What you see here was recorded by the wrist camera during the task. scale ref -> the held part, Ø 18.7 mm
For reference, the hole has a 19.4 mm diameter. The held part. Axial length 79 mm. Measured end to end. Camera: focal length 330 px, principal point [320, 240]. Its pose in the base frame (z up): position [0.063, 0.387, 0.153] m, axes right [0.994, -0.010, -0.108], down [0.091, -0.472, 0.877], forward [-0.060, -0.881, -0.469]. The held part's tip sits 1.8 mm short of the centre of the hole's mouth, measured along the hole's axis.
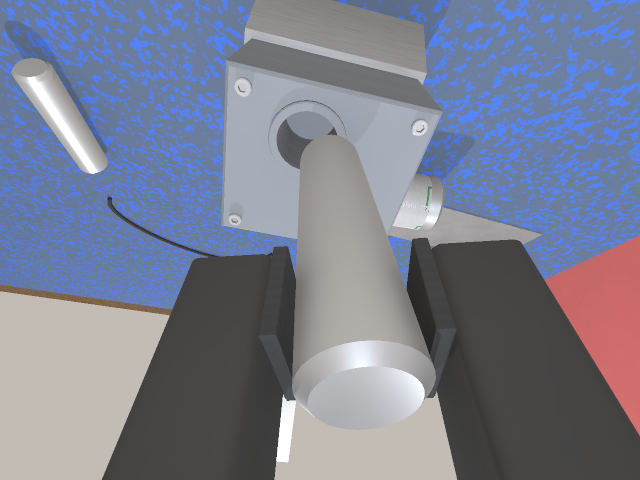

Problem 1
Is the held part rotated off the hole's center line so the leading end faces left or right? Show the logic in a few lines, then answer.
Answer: Leading end at [329, 161]
50 mm back along its center line: [344, 259]
If it were straight, that would be at [327, 272]
The difference has a component of 14.6 px right
At about 5.0 px/mm, that's 14.6 / 5.0 = 2.9 mm
Its tail end leans asin(2.9 / 50) = 3° that way, so its leading end points left
Answer: Left
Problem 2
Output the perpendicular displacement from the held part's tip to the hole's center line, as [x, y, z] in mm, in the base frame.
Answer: [-7.3, 5.2, -1.6]
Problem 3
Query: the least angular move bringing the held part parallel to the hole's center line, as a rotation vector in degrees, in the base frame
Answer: [4, -3, 1]
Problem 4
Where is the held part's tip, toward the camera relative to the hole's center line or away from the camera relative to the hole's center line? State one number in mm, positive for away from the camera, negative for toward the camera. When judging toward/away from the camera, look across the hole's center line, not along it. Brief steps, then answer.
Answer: Leading end at [329, 161], hole at [307, 142]
Gap along the axis ≈ 1.8 mm
Pushed straight in, it lands at [329, 159]
Its miss has a component of 15.0 px away from the camera
Scale that way ≈ 2.96 px/mm
Offset = 15.0 / 2.96 = 5.1 mm
Answer: 5.1
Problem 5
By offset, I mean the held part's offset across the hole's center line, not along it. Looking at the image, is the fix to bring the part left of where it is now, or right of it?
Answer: The fix is to bring it left.
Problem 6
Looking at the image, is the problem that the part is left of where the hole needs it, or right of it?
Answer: It's right of it.
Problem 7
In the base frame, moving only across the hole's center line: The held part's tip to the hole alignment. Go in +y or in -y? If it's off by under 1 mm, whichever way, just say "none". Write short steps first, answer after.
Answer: Move right ≈ -7.5 mm, along [1.00, -0.07, -0.05]
Move away from the camera ≈ -5.1 mm, along [-0.04, -0.92, 0.39]
y: -7.5 × -0.07 + -5.1 × -0.92 = 5.2 mm
Answer: +y
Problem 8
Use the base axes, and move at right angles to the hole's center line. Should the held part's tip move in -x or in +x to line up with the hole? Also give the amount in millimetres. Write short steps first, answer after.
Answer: Move right ≈ -7.5 mm, along [1.00, -0.07, -0.05]
Move away from the camera ≈ -5.1 mm, along [-0.04, -0.92, 0.39]
x: -7.5 × 1.0 + -5.1 × -0.04 = -7.3 mm
Answer: -x, 7.3 mm
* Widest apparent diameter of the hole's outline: 62 px
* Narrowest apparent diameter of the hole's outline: 59 px
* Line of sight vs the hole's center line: 23 deg
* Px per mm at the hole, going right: 3.2
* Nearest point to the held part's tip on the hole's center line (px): [306, 144]
